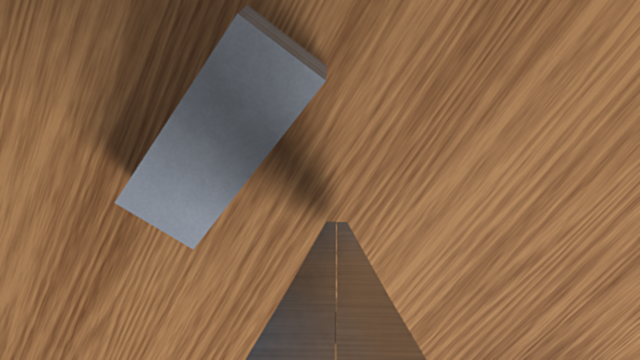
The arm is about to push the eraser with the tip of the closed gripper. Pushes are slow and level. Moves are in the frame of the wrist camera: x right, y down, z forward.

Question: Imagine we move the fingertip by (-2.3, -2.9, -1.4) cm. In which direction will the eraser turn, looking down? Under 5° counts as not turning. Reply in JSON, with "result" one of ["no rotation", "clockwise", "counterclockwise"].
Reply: {"result": "counterclockwise"}
